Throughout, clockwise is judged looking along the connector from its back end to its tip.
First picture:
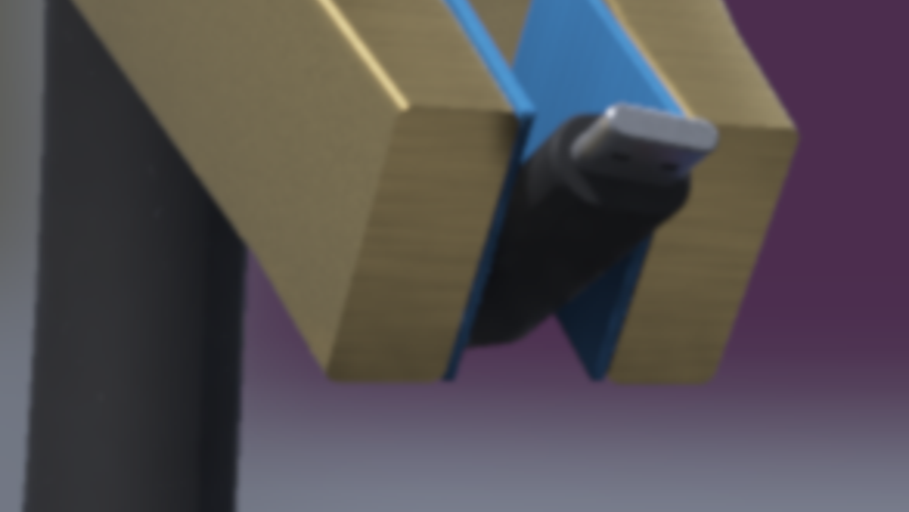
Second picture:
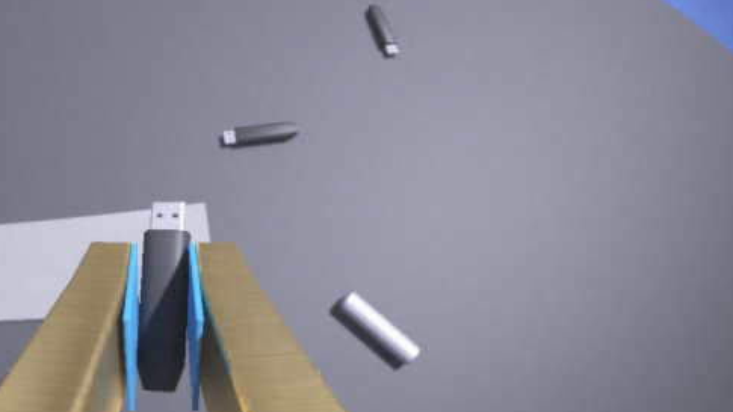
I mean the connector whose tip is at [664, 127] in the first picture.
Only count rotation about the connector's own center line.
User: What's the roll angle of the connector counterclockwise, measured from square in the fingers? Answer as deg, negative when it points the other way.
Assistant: +10

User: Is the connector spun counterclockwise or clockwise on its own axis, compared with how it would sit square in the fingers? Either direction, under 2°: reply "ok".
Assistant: counterclockwise
